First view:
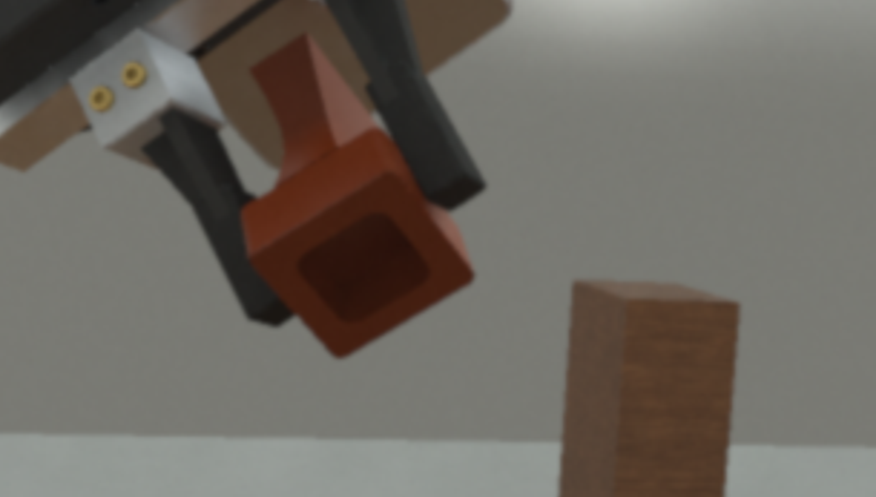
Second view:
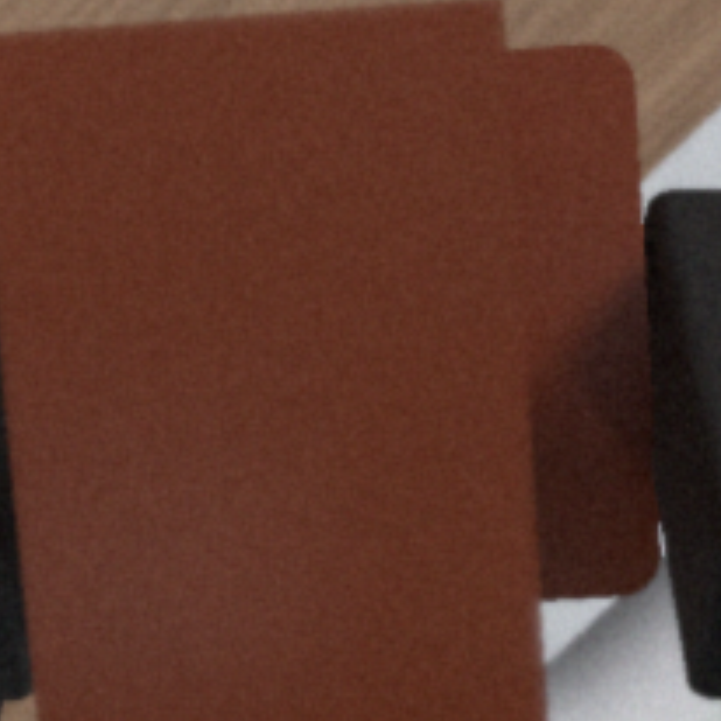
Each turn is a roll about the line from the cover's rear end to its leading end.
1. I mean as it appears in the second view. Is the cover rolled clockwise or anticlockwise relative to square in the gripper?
anticlockwise
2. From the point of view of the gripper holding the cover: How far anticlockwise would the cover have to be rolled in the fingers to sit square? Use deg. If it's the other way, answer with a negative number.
-4
